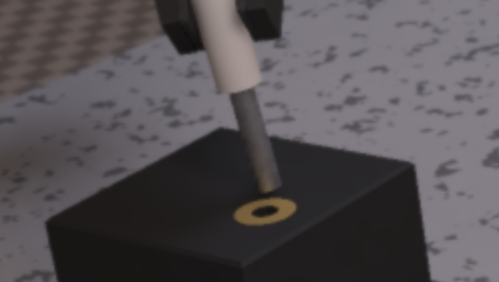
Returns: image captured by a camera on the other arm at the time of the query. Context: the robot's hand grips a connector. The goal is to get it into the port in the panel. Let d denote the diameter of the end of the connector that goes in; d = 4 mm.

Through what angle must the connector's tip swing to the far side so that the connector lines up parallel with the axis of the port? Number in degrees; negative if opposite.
2
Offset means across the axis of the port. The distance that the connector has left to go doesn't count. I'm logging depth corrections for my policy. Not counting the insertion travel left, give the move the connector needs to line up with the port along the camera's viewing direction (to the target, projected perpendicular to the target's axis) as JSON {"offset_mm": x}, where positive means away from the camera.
{"offset_mm": -7.4}
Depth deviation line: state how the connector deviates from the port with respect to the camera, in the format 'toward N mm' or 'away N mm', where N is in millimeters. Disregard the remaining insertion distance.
away 7.4 mm
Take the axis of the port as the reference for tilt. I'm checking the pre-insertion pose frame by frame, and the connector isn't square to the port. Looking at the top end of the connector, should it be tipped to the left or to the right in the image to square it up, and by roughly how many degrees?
To the right, about 6°
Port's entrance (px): (265, 211)
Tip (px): (270, 190)
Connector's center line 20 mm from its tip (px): (236, 72)
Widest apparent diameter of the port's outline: 28 px
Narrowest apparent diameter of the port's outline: 11 px
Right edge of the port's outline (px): (279, 209)
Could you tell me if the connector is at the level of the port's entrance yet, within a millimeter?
Yes
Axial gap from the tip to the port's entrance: 0.3 mm
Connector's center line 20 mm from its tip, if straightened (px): (249, 70)
